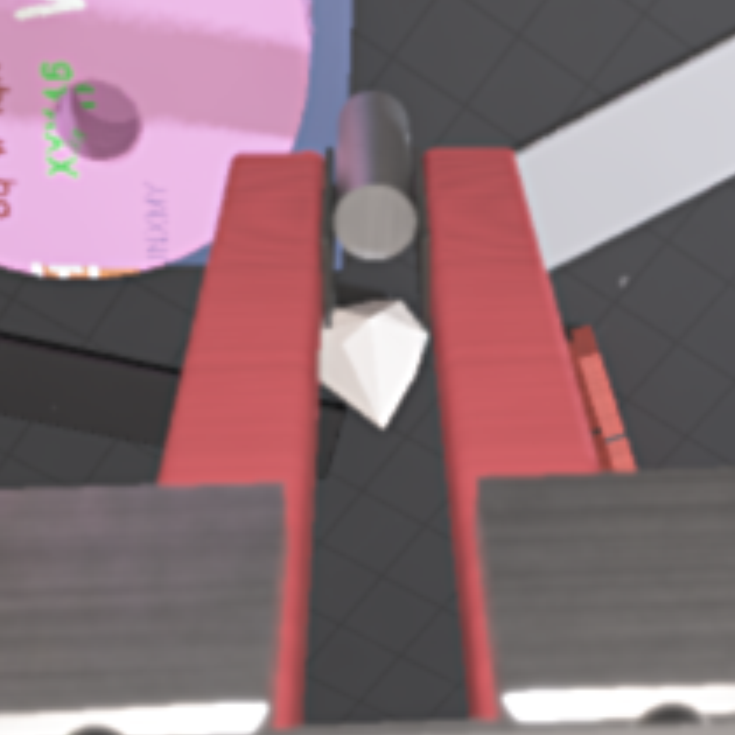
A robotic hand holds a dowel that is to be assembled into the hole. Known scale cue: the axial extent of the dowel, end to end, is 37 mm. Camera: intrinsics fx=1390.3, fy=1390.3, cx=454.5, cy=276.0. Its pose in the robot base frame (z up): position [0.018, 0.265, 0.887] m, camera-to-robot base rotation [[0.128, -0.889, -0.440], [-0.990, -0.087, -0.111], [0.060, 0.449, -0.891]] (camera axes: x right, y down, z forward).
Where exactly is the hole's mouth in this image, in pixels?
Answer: [95, 123]
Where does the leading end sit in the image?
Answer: [372, 124]
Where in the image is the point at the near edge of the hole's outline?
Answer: [102, 85]
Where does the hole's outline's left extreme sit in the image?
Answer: [53, 113]
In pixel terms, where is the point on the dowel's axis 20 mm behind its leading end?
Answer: [373, 172]
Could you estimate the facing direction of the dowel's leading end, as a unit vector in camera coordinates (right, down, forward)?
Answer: [-0.06, -0.45, 0.89]
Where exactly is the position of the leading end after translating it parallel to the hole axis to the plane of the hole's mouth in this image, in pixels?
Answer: [372, 118]
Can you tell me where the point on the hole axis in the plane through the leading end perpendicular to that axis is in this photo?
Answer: [92, 130]
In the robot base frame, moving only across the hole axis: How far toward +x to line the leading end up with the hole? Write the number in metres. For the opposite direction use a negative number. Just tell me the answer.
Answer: -0.0055
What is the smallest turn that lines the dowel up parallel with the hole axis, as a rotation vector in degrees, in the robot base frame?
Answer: [0, 0, 0]
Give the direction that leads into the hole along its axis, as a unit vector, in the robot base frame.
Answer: [0.00, 0.00, -1.00]
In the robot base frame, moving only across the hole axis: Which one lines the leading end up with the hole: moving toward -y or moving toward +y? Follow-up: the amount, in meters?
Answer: 0.0432 m +y
